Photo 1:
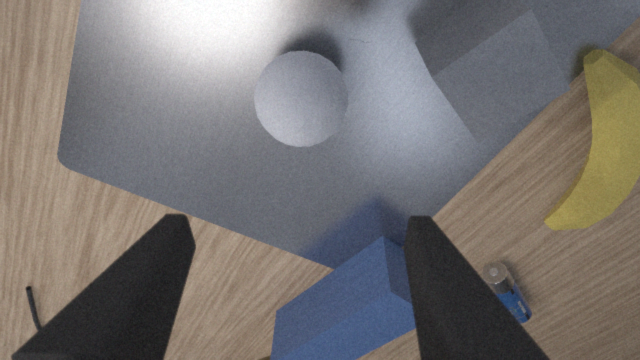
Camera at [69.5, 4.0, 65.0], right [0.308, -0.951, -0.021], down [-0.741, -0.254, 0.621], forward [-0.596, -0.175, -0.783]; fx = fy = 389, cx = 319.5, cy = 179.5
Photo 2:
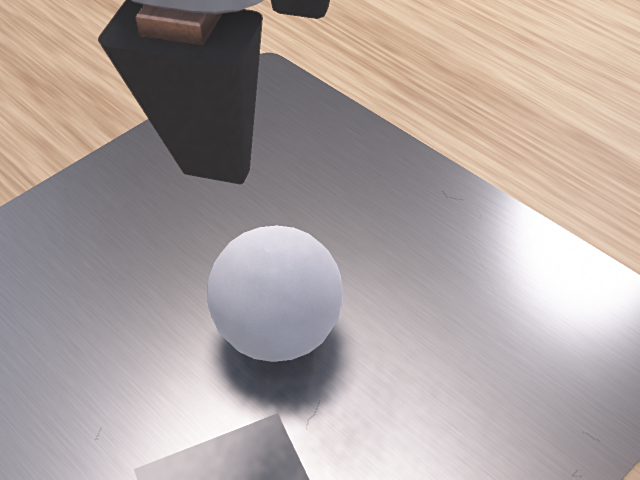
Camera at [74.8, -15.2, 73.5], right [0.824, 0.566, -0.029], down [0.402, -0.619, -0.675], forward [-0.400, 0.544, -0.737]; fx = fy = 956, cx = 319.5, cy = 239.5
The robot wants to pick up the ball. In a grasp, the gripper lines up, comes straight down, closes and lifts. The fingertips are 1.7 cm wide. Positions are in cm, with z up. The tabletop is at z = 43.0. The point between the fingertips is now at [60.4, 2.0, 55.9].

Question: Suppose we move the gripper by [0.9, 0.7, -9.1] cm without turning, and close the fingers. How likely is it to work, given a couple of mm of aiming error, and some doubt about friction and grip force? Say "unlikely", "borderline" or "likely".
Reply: unlikely
